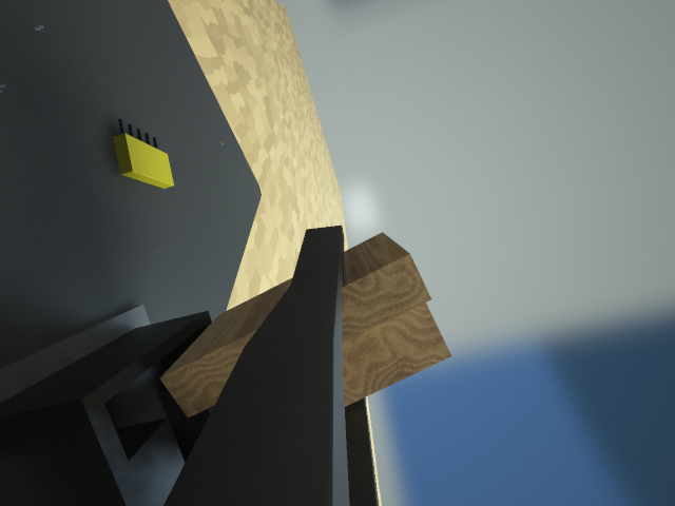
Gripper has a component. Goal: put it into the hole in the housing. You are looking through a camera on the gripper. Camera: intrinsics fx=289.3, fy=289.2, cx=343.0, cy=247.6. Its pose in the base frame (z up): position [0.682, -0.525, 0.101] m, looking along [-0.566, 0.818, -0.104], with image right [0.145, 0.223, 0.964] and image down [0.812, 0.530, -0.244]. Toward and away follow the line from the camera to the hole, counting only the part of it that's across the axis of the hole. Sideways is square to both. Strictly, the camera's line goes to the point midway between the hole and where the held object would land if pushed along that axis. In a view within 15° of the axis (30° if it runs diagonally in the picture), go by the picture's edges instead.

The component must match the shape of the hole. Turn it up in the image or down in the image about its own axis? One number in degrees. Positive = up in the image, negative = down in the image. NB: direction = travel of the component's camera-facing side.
4
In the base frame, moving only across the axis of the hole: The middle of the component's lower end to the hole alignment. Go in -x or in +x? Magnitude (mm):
8.1 mm +x
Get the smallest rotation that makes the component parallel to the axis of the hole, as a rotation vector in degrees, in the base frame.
[-5, 12, 0]
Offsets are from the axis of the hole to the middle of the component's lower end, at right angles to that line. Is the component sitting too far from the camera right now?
Yes
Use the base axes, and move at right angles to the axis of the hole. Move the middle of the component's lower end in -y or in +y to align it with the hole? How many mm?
8.8 mm -y
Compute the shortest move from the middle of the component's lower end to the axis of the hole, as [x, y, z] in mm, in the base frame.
[8.1, -8.8, 0.0]
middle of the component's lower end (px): [228, 388]
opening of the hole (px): [191, 417]
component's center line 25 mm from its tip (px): [292, 356]
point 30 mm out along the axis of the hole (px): [283, 398]
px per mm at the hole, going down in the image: 3.7
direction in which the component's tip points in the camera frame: [-0.89, 0.45, 0.05]
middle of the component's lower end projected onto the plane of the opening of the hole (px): [211, 391]
